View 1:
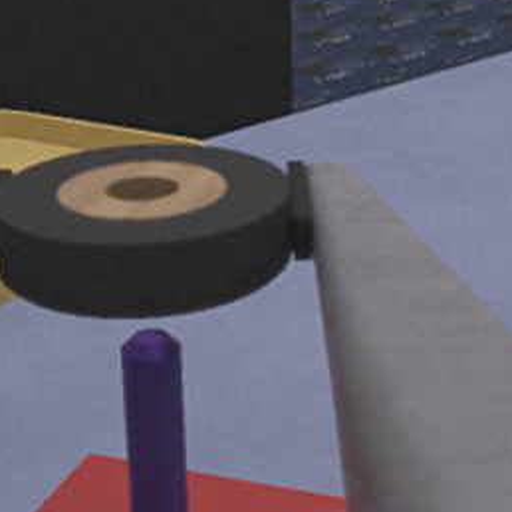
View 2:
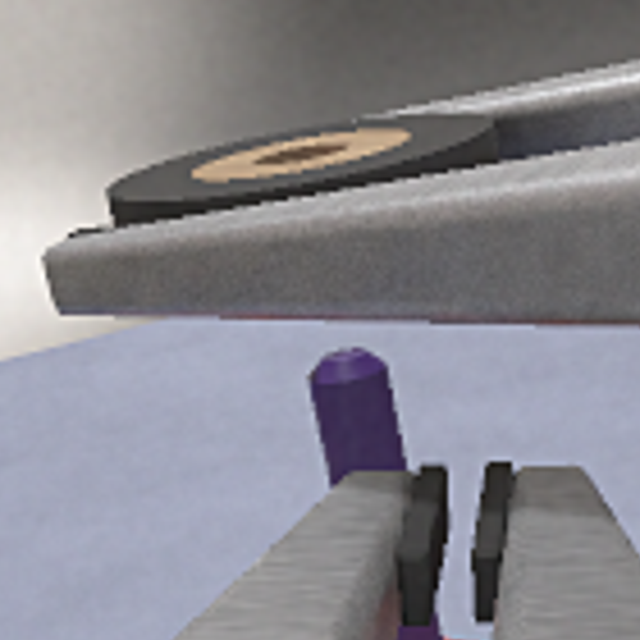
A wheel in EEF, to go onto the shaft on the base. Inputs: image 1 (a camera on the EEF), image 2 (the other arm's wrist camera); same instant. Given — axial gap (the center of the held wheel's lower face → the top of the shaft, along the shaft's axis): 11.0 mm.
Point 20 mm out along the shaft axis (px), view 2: [303, 162]
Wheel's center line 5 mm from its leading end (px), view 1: [144, 223]
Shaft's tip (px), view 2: [343, 355]
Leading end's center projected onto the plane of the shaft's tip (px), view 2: [343, 355]
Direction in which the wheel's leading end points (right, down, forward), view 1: [0.02, 0.96, 0.29]
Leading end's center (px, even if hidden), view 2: [321, 250]
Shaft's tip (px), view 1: [150, 335]
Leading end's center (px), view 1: [146, 259]
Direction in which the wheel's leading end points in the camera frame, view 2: [0.15, 0.95, 0.28]
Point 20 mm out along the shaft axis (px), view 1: [142, 195]
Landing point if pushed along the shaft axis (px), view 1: [150, 335]
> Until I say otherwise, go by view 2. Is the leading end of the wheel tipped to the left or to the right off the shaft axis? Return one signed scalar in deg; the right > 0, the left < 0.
0.0
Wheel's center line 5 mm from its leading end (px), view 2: [311, 201]
